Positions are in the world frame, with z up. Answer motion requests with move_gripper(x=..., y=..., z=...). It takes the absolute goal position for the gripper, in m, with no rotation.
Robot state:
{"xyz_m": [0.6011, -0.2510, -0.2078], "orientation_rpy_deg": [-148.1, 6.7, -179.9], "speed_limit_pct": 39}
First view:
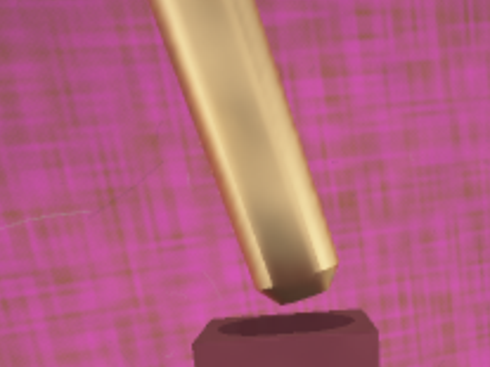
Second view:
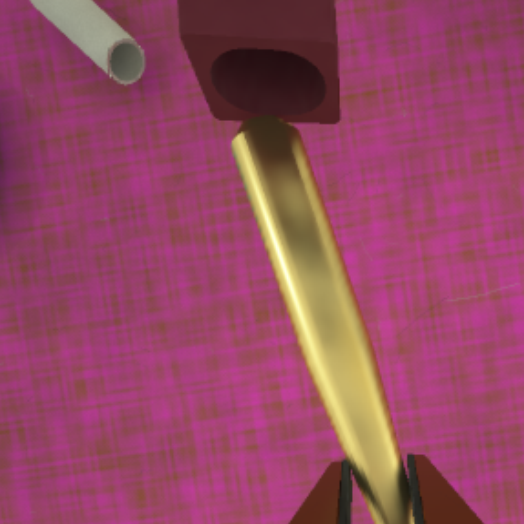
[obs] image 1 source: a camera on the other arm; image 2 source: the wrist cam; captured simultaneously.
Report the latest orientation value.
[-148.1, 6.7, -179.9]

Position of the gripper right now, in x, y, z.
[0.6011, -0.2510, -0.2078]
